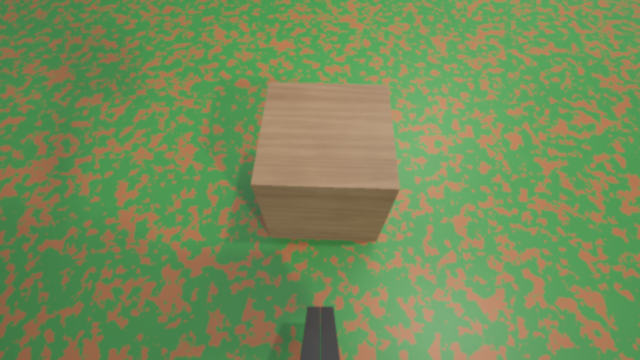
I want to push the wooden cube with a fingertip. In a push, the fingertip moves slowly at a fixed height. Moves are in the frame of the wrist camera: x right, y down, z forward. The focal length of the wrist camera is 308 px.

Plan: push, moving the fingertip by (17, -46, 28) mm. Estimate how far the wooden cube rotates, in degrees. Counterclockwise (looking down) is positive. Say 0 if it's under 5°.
11

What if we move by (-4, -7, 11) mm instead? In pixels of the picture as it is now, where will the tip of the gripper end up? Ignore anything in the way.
(312, 295)

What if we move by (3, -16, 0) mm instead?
(328, 283)
